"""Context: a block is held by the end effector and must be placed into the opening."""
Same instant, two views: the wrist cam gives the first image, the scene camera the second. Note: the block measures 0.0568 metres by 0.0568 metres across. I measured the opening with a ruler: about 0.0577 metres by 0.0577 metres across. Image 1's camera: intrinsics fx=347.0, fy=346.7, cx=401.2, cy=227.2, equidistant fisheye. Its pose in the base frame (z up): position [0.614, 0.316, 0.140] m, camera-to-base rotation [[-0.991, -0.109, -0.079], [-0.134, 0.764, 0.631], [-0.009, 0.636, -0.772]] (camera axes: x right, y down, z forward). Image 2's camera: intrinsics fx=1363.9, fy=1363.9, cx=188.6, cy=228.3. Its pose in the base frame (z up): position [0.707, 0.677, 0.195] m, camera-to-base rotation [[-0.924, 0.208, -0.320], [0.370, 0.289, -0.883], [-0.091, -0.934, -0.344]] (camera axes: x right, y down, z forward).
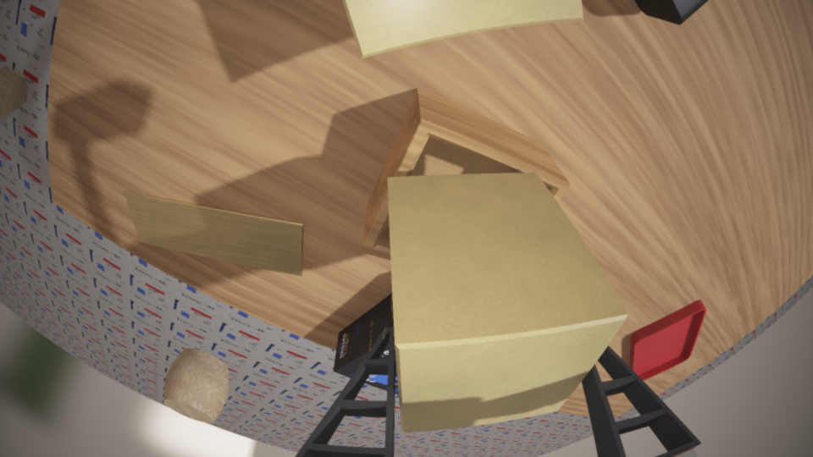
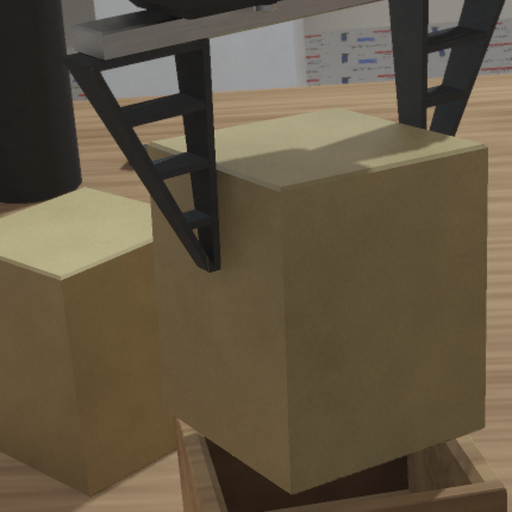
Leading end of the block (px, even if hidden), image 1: (459, 233)
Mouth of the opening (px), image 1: (463, 220)
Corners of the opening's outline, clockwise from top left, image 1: (429, 138), (553, 190), (485, 278), (376, 247)
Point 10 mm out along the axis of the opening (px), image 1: (466, 235)
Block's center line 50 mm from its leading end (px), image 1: (486, 332)
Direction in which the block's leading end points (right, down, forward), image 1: [-0.05, -0.61, 0.79]
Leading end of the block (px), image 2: (319, 420)
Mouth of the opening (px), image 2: (324, 438)
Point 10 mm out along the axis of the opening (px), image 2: (322, 403)
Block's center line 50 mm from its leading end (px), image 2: (314, 228)
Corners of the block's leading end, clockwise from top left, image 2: (168, 411), (342, 360), (480, 430), (291, 495)
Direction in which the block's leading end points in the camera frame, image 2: [0.05, 0.96, 0.29]
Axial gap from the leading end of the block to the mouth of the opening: 7 mm
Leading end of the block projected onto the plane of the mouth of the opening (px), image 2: (321, 444)
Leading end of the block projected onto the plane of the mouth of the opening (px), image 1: (457, 223)

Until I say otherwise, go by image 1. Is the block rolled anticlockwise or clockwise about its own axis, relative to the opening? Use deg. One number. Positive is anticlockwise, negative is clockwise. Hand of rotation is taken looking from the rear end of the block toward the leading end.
23

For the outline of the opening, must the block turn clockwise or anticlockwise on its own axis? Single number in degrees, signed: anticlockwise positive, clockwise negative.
-23

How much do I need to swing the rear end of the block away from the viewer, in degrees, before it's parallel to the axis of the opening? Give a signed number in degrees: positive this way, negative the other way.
1

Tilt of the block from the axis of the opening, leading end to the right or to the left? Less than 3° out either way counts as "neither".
Left

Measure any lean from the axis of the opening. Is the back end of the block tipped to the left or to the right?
right

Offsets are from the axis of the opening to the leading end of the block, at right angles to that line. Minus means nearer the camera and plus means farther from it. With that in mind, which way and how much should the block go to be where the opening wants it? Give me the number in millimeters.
-1 mm

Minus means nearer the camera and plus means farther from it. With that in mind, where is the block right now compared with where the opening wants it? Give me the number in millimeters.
+1 mm

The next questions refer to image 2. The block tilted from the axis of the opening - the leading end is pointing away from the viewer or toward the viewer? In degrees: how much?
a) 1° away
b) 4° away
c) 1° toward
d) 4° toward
d

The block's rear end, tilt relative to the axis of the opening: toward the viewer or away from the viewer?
Away

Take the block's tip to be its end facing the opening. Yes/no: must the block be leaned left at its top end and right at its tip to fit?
yes
